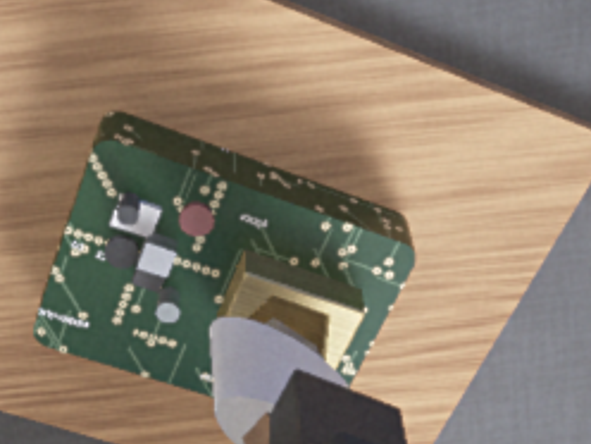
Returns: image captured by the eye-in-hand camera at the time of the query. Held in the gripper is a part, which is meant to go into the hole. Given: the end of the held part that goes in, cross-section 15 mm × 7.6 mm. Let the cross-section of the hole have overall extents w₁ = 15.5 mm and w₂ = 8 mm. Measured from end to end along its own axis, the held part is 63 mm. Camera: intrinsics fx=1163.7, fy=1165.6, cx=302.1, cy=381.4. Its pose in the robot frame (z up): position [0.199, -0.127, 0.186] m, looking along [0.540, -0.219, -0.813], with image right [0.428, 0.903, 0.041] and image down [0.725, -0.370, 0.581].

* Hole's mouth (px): (290, 325)
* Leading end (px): (281, 345)
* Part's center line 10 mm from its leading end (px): (286, 379)
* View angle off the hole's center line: 32.9 degrees
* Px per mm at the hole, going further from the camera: 4.9
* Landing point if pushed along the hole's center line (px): (281, 344)

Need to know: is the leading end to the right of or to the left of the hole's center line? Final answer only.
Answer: Left

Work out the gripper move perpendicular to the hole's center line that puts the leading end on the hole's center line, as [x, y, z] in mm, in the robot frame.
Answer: [-2.7, 3.1, 0.0]

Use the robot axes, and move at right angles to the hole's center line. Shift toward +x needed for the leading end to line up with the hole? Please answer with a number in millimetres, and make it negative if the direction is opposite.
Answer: -2.7

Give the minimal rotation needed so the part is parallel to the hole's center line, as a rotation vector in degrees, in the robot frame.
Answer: [3, -1, 0]

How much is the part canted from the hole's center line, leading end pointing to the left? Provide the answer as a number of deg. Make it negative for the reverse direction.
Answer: 3.2

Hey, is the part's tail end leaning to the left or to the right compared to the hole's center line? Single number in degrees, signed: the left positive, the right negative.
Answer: -3.2

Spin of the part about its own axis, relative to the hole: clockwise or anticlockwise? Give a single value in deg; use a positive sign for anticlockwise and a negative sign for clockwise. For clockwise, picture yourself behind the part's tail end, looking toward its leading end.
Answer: -17.9

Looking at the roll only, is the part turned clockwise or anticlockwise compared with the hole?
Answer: Clockwise

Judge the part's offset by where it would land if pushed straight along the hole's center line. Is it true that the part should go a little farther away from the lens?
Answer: No

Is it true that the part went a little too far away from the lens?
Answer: Yes
